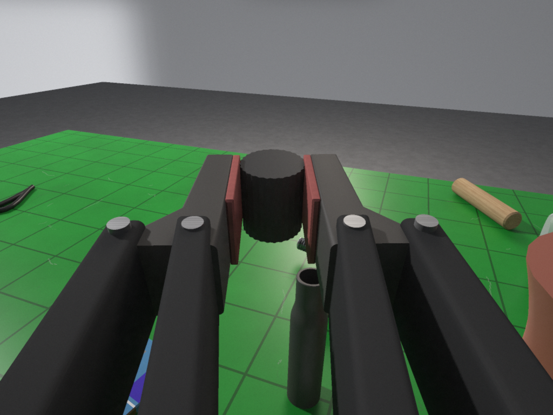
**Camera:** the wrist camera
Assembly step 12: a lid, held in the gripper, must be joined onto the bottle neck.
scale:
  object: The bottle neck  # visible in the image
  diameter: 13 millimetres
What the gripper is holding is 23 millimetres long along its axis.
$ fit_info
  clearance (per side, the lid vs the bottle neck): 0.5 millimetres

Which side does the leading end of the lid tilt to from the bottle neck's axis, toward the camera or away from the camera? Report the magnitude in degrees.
Away, 7.3°

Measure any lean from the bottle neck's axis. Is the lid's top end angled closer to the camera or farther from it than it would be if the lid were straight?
It's angled closer to the camera.

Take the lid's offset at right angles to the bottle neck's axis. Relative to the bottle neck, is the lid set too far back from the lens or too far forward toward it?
Too far forward toward the lens, 18 mm.

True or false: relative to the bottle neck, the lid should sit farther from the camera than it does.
True
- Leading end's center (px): (272, 224)
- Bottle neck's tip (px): (312, 276)
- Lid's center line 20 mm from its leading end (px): (272, 170)
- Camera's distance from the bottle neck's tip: 15.4 cm
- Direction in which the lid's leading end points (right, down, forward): [-0.01, 0.83, 0.55]

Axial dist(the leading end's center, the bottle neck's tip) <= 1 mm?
No
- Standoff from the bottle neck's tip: 33 mm
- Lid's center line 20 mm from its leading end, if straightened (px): (273, 167)
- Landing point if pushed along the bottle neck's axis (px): (271, 303)
